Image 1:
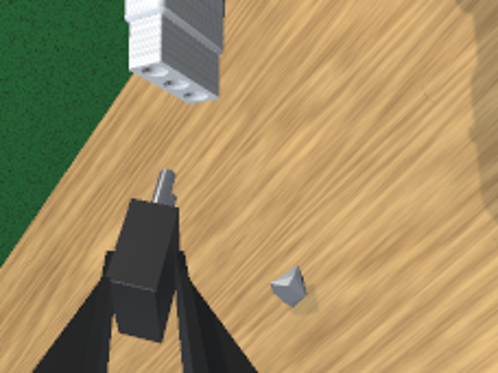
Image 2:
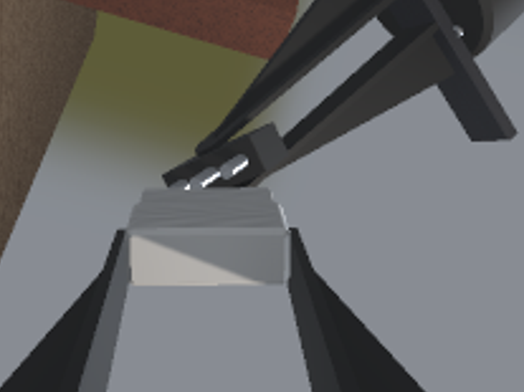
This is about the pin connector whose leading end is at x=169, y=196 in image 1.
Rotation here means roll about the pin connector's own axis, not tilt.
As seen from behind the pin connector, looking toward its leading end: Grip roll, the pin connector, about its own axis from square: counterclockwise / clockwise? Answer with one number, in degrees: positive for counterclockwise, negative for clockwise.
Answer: +4
